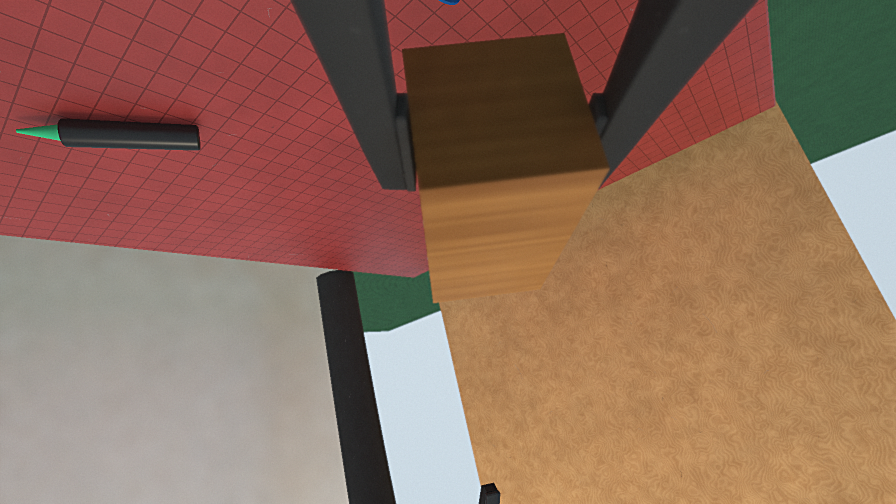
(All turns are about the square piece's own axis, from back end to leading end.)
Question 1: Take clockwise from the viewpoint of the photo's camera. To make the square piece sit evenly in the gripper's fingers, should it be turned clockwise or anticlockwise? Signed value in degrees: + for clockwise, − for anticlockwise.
7.8
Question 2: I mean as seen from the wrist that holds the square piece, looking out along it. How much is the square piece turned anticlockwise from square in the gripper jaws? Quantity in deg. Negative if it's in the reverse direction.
7.8
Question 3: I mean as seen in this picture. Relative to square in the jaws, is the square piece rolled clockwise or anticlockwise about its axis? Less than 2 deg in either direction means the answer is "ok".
Anticlockwise
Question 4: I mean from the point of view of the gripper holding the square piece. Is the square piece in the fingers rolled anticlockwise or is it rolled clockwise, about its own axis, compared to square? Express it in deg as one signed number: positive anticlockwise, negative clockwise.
7.8
